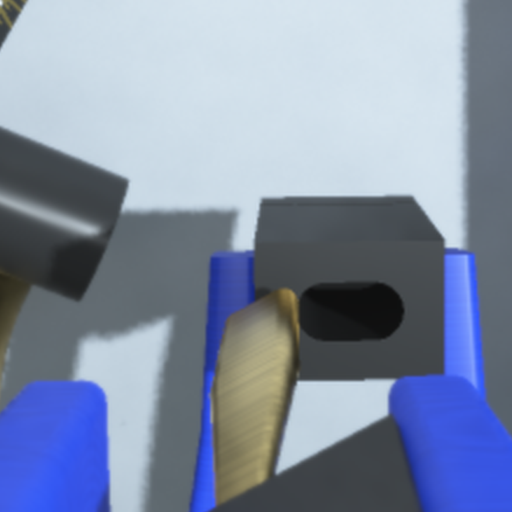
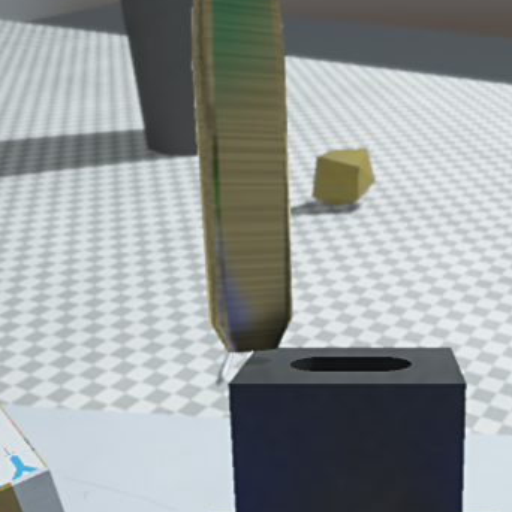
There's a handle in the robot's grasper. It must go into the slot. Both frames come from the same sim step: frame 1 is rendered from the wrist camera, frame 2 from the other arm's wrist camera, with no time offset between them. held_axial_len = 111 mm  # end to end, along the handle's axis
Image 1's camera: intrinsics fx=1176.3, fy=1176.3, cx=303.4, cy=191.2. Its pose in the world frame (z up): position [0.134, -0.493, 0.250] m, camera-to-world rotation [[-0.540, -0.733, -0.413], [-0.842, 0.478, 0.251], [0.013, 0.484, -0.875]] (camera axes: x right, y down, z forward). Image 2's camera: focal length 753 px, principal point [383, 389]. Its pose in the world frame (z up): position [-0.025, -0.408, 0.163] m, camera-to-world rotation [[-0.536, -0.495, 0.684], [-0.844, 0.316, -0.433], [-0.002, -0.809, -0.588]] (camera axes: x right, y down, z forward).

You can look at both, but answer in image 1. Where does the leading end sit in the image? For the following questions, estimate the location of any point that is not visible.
[261, 308]
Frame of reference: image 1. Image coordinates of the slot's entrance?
[350, 311]
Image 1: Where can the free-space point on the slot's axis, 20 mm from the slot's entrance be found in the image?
[358, 348]
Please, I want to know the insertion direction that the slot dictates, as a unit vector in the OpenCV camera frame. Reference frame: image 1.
[-0.01, -0.14, 0.99]
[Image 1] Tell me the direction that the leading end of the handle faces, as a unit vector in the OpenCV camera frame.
[-0.01, -0.14, 0.99]
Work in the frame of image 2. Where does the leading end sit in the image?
[253, 349]
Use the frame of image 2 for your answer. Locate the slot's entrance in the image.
[351, 363]
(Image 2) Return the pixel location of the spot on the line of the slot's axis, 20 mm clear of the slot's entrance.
[349, 206]
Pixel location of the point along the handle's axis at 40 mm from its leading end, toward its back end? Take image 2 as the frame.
[237, 16]
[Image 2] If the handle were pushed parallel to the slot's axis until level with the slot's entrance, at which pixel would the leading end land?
[253, 361]
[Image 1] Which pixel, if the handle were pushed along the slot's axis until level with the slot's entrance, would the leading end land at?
[262, 305]
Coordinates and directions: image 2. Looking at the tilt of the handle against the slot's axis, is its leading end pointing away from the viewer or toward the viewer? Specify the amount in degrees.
0 deg
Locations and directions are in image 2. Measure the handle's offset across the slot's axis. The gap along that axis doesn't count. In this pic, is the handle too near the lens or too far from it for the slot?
Too far
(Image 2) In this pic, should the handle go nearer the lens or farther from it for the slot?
Nearer
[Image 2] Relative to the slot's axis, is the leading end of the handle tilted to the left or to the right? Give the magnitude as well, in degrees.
0 deg
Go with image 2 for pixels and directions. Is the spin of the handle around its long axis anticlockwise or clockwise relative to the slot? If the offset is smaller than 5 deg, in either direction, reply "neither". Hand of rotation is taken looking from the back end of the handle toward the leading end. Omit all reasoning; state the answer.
Anticlockwise
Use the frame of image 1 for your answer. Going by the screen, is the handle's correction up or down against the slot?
The correction is down on the screen.
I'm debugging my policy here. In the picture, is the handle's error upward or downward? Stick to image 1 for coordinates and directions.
Upward
